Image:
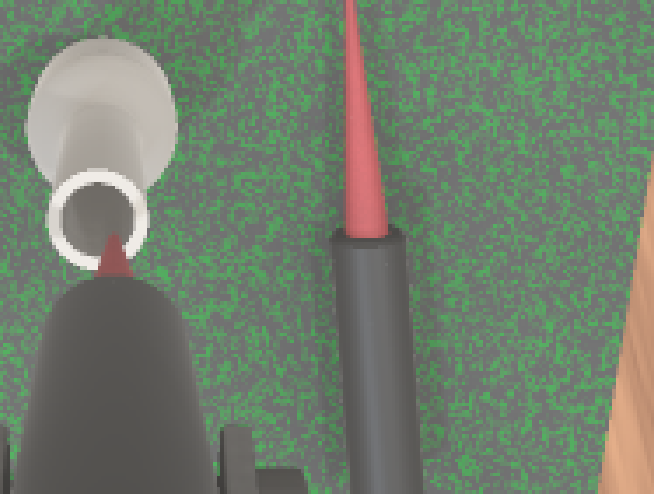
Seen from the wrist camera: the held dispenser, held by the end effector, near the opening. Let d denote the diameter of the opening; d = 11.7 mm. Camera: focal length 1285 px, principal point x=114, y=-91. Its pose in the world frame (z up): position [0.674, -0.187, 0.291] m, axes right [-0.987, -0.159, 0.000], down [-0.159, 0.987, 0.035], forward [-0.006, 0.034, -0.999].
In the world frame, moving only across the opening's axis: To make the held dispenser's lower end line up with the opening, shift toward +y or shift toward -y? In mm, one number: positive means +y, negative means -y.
-1.6
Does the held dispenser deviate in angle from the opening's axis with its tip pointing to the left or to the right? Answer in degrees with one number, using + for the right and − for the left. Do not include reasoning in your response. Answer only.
0
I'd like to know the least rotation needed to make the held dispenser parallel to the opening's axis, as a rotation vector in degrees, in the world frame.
[-3, -1, 0]
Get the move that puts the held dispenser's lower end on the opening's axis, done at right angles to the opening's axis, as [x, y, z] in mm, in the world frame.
[2.8, -1.6, 0.0]
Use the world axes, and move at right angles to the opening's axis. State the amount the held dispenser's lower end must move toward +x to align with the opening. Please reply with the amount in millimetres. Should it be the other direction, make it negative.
2.8
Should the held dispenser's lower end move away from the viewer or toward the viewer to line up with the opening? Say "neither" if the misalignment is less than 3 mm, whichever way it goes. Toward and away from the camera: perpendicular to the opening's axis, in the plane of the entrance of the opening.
neither
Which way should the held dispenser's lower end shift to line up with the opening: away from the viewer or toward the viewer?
Toward
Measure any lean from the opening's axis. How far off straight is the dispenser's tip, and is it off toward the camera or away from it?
3°, away from the camera
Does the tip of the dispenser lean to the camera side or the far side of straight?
It leans to the far side, by 3°.
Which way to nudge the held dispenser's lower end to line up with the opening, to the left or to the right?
Left
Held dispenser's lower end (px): x=114, y=239
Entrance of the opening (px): x=97, y=219
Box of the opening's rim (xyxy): [60, 182, 135, 256]
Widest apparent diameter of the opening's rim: 75 px
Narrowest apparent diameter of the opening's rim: 74 px
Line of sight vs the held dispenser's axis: 13°
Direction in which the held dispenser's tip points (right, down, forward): [0.00, 0.02, 1.00]
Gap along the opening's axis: 3.7 mm
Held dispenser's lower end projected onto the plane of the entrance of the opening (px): x=114, y=232
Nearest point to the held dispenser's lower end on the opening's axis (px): x=97, y=226
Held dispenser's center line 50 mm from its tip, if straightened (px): x=114, y=368
